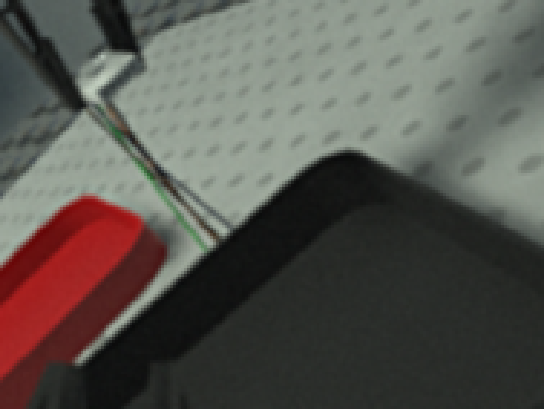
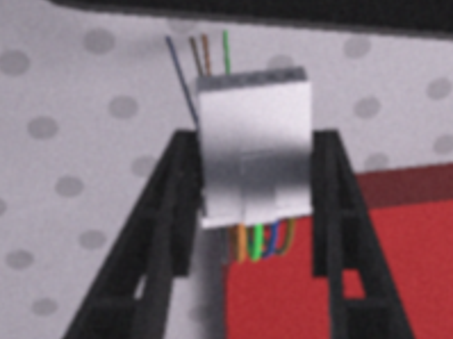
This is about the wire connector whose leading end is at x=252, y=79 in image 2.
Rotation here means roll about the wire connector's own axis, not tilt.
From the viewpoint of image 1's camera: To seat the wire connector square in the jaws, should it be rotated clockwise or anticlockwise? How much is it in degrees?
11° clockwise
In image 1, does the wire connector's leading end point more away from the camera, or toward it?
Toward
